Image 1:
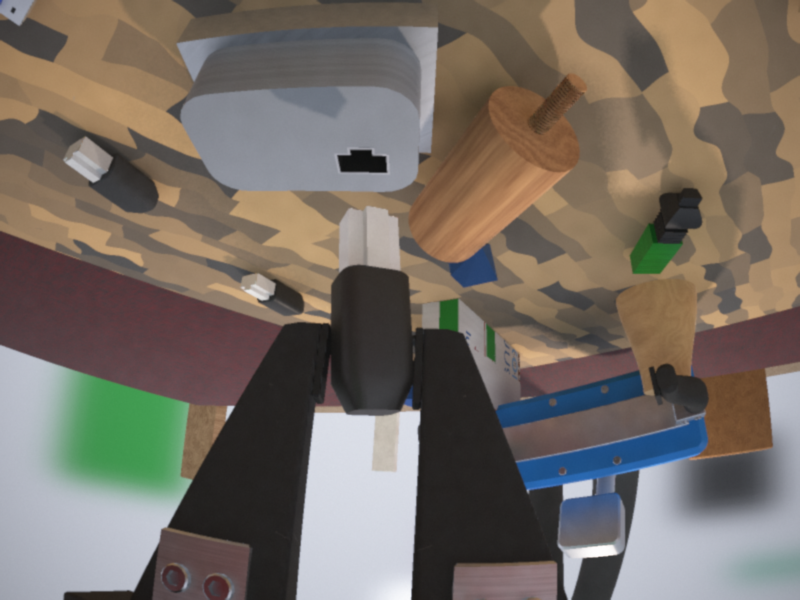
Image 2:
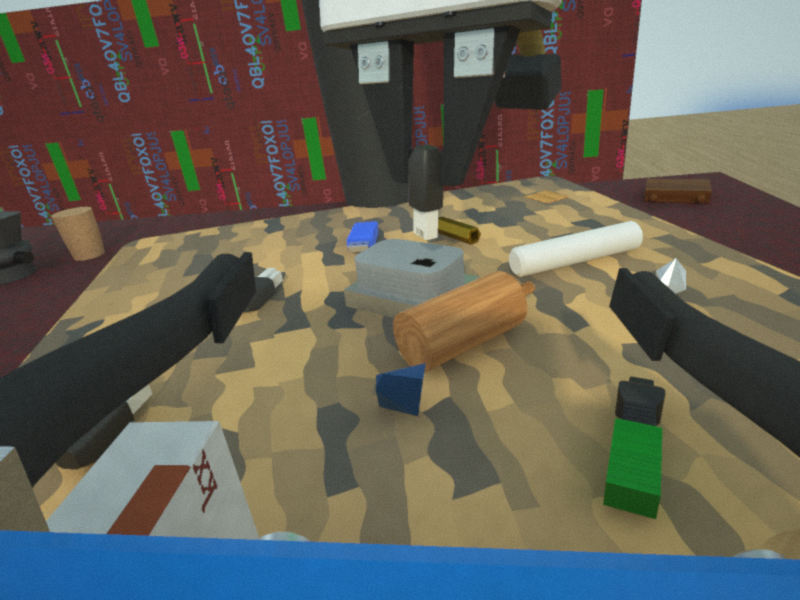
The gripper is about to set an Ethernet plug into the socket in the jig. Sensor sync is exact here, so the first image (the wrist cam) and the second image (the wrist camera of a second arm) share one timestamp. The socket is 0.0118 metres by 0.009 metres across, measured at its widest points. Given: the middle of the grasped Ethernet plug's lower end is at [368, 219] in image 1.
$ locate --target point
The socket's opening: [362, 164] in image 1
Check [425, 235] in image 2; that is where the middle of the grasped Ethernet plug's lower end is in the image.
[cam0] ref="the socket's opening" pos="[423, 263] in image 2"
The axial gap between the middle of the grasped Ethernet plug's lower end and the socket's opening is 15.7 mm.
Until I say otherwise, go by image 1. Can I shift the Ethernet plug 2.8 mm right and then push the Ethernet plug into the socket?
No. That move goes the wrong way. Swing the Ethernet plug's tail end 6° left, pivoting on its tip. Roll it 25° counterclockwise, as seen from its tail end. Shift the Ethernet plug 2.8 mm left. Then push it straight in.
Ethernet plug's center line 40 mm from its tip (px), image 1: [372, 397]
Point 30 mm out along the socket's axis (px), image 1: [349, 275]
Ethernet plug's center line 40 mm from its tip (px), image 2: [426, 154]
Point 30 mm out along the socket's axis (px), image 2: [418, 206]
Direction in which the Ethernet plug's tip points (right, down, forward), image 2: [0.01, 0.86, 0.50]
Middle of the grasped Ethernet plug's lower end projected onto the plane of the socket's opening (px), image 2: [427, 264]
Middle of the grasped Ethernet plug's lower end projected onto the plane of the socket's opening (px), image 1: [374, 165]

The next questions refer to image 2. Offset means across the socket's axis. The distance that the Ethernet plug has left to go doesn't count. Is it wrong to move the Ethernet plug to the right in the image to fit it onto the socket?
Yes

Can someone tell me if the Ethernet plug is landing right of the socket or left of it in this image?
It's landing right of it.
